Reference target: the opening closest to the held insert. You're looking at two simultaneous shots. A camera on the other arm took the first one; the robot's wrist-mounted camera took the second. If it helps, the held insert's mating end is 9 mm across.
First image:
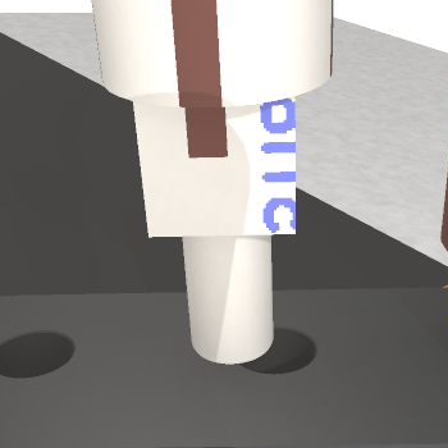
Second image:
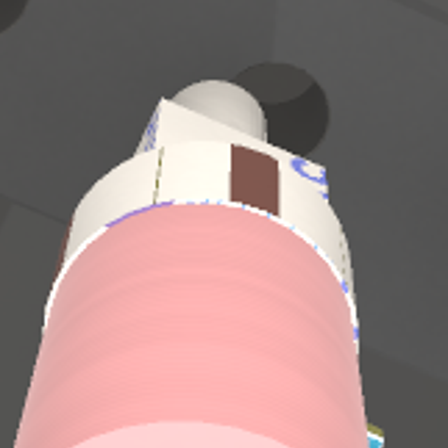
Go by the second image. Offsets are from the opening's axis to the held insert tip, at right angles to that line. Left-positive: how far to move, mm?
-5.1 mm
